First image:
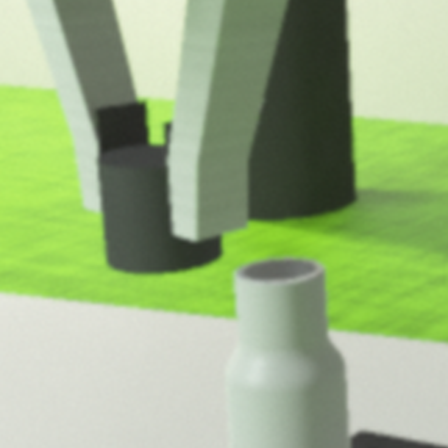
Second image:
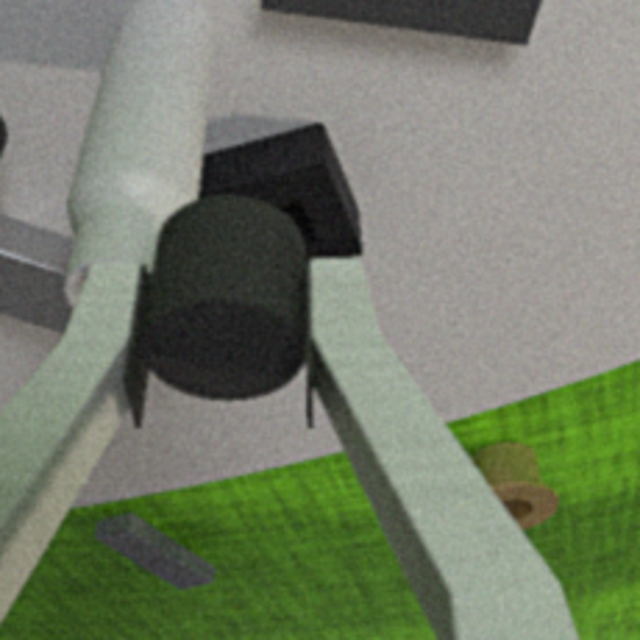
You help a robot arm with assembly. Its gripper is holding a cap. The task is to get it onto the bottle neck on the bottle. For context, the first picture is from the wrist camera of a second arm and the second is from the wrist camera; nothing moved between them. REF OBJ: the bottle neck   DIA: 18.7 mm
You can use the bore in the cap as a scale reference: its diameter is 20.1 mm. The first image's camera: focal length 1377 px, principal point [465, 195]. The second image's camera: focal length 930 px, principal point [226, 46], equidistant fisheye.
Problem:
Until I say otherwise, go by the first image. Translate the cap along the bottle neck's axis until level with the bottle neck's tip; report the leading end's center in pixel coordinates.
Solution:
[165, 265]
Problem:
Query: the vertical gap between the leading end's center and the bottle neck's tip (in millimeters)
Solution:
1
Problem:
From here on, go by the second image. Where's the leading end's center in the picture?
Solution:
[230, 248]
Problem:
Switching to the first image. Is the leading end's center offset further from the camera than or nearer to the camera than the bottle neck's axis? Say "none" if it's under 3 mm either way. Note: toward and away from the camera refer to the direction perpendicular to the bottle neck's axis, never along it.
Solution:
further
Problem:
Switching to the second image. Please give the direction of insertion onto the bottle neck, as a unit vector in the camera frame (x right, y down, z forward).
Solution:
[0.05, -0.53, 0.84]
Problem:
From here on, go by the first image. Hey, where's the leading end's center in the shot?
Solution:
[165, 258]
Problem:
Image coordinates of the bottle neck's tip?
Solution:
[279, 269]
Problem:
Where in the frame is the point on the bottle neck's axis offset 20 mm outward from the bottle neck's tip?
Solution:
[274, 176]
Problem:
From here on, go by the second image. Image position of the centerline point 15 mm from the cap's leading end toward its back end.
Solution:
[225, 316]
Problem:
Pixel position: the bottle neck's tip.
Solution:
[115, 297]
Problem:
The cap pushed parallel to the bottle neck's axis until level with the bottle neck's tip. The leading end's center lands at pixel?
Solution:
[230, 242]
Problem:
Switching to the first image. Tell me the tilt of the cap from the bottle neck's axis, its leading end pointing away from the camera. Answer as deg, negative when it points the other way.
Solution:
0.0
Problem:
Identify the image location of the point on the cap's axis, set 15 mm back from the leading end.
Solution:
[159, 189]
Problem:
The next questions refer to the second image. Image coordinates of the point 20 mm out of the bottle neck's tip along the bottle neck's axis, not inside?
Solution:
[99, 385]
